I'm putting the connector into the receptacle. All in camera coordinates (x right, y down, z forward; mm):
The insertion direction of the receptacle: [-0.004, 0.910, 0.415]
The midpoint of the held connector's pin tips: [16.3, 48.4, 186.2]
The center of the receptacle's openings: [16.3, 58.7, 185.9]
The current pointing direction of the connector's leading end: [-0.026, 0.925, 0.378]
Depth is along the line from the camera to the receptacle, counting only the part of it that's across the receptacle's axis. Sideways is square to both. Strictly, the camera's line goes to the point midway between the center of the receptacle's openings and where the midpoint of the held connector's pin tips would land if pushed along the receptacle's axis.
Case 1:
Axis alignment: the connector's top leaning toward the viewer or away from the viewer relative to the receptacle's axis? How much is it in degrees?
Away, 2.4°
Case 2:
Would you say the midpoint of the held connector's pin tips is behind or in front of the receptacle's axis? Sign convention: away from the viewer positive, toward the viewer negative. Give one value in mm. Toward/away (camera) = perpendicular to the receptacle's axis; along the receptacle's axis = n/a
4.5
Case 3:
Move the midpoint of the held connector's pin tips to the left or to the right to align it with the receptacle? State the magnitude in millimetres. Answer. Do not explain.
Right, 0.6 mm
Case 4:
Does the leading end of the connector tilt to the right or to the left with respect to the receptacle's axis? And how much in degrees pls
Left, 1.0°
